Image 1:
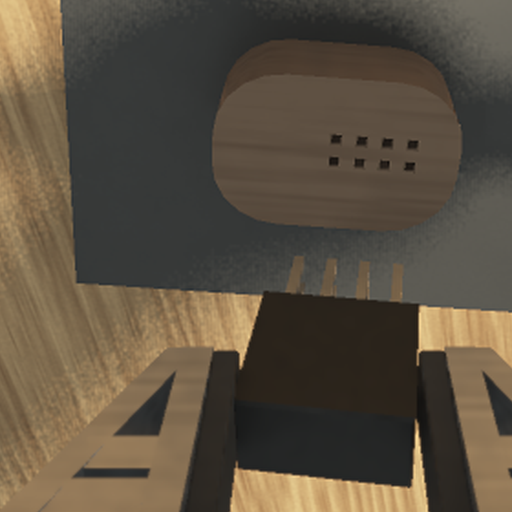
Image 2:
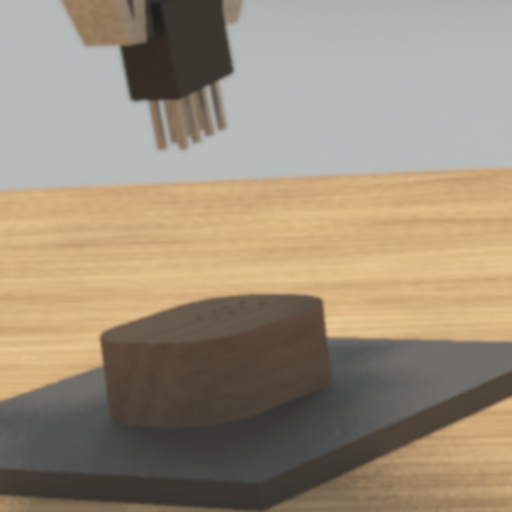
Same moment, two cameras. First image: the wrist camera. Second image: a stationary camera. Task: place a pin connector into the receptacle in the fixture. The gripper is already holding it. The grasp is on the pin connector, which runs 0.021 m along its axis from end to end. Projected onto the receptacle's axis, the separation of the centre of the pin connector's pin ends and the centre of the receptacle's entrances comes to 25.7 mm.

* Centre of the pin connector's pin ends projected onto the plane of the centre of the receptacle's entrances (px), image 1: (344, 152)
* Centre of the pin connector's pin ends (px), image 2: (193, 139)
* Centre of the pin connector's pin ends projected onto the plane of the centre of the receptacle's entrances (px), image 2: (213, 315)
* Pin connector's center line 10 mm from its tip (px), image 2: (180, 70)
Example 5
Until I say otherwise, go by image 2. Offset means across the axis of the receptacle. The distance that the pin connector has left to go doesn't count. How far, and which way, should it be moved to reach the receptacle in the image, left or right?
2 mm right
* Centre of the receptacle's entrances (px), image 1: (373, 153)
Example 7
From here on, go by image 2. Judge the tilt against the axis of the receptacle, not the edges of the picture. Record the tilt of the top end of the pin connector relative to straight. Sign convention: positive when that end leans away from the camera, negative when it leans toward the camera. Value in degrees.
-6°
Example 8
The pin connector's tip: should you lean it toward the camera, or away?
toward
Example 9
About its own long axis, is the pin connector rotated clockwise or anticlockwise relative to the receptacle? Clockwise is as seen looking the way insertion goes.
Anticlockwise
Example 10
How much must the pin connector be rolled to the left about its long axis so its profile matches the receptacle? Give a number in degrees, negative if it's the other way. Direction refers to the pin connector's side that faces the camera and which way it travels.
+5
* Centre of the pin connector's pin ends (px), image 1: (348, 277)
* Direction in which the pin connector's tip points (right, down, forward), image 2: [0.12, 0.94, 0.32]
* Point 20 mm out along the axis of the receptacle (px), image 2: (213, 174)
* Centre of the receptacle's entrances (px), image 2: (229, 310)
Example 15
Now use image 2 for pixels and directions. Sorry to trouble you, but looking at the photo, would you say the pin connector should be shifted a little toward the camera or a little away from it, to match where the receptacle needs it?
away
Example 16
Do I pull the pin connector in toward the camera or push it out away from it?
Push it out away from the camera, 3 mm.
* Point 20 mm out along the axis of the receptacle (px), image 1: (382, 244)
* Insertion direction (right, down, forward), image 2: [0.07, 0.97, 0.21]
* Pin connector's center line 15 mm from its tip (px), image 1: (331, 387)
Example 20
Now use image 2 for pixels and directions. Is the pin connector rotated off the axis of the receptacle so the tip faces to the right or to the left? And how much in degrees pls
4° right
